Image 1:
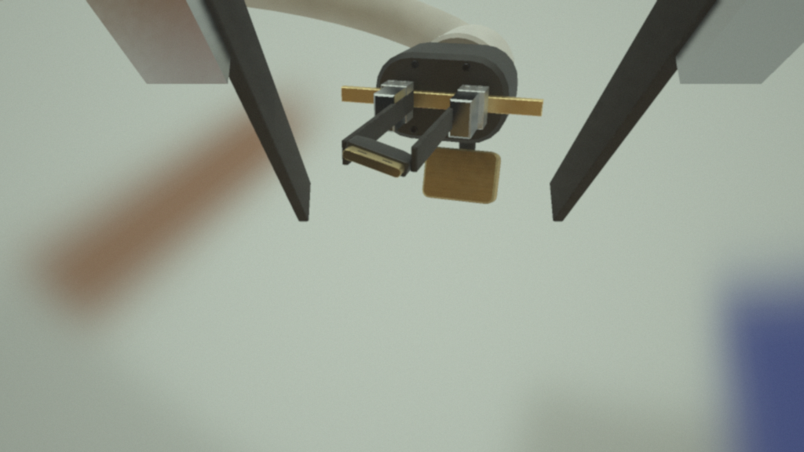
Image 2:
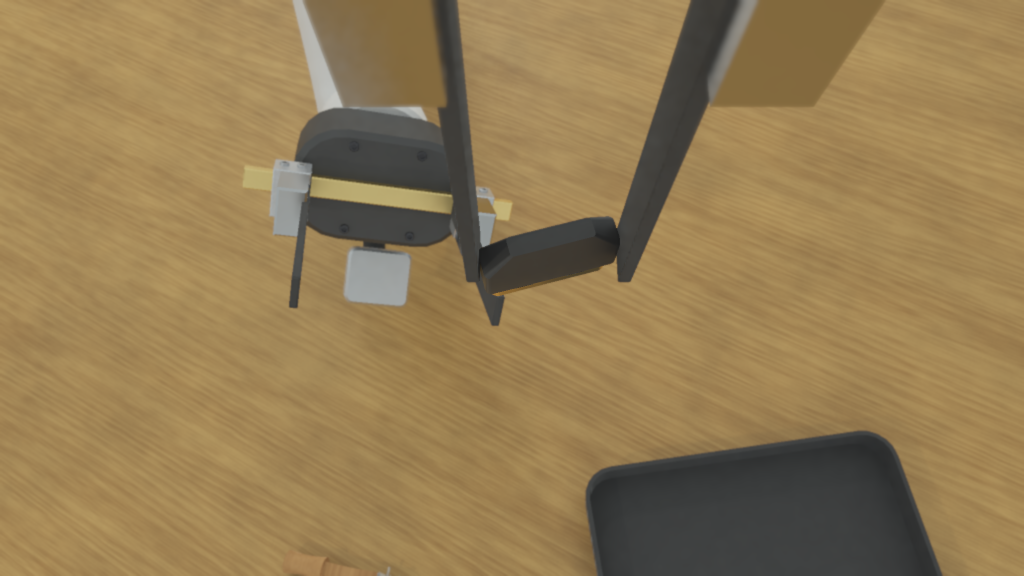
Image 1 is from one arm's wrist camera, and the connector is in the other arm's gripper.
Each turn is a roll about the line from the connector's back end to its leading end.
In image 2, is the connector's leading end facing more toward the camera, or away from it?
away
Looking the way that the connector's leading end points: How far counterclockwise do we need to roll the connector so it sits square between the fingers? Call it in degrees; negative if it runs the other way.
-15.1
